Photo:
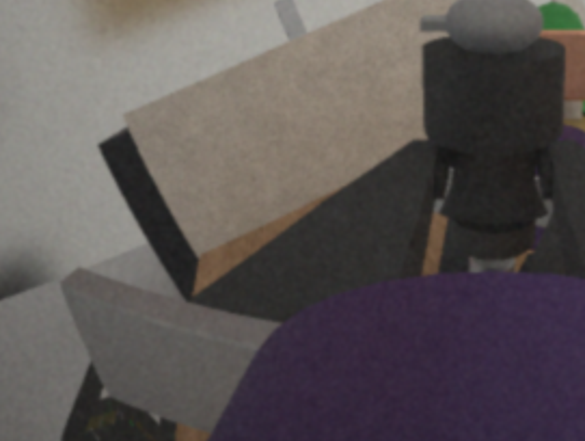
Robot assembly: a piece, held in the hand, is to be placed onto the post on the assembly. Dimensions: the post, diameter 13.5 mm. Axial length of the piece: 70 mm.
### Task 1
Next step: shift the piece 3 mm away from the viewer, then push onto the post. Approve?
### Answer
Yes. It's already straight, so go ahead.
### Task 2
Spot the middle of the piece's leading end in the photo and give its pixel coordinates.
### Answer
(493, 238)
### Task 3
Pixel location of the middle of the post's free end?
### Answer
(492, 257)
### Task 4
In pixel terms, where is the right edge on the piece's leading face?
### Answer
(535, 238)
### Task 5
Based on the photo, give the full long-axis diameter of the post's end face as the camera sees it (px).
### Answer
39 px
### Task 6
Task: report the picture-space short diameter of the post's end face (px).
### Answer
22 px
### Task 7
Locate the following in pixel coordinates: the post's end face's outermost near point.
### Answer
(491, 268)
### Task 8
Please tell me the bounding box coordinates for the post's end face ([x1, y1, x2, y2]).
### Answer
[472, 246, 511, 268]
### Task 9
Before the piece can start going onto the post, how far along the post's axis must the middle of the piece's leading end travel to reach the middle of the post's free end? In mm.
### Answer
9 mm
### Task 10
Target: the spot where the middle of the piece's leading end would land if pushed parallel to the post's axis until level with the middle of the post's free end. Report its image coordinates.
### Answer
(492, 263)
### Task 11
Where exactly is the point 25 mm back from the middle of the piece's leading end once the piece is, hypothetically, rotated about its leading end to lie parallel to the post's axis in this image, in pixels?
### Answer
(495, 162)
